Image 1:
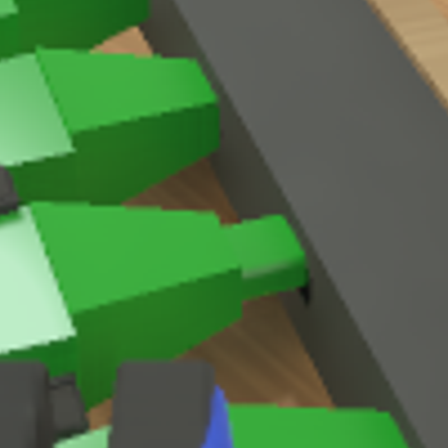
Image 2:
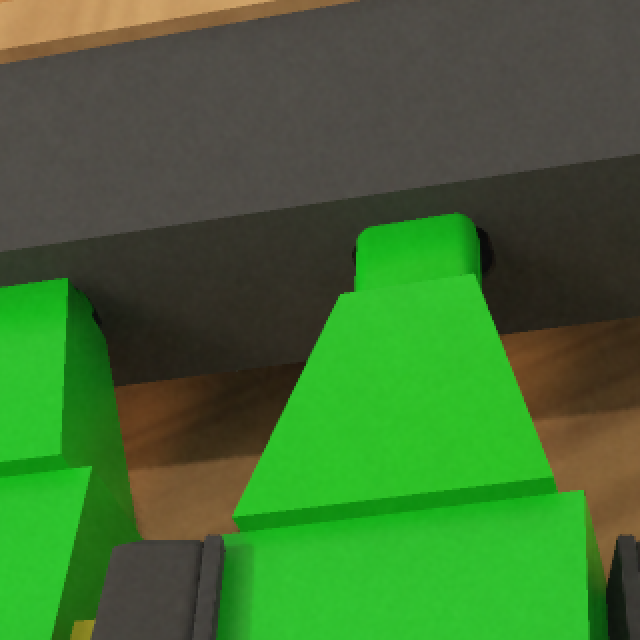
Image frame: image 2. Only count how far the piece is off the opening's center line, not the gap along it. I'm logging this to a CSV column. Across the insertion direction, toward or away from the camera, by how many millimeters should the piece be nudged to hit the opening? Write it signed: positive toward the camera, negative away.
-3
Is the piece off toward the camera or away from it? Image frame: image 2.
toward
